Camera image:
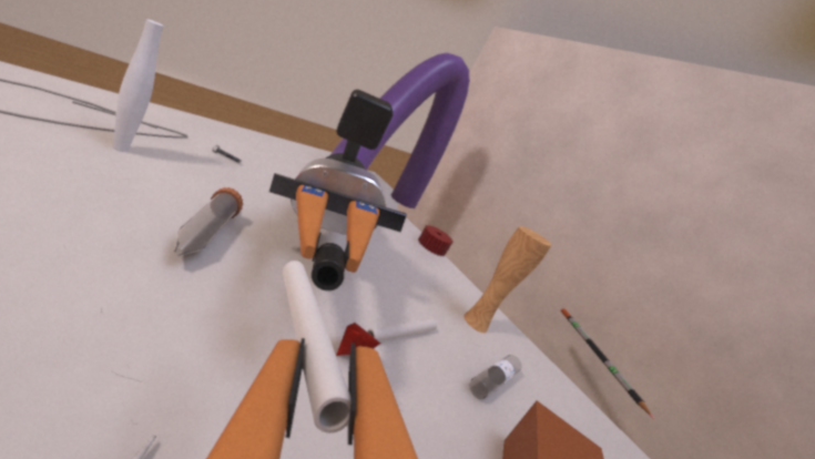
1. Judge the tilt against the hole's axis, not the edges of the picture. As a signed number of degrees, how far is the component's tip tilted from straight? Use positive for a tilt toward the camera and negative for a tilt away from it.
-4.8°
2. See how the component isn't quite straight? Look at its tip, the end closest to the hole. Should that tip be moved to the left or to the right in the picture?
Right
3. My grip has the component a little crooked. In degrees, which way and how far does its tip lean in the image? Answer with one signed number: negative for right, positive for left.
15.1°
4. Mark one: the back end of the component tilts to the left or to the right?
right
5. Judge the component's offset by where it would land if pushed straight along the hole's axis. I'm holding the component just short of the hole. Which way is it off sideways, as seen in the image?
Left.
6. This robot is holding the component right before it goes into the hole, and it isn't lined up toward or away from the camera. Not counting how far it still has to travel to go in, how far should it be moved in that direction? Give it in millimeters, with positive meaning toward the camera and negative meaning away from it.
-9.9 mm
